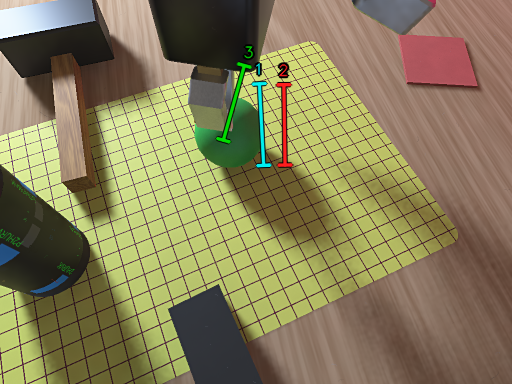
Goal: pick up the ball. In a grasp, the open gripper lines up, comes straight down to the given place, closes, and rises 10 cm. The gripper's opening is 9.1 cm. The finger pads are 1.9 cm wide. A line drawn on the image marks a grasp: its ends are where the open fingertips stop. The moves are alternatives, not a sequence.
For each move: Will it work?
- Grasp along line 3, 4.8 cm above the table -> No
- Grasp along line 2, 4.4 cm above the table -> No
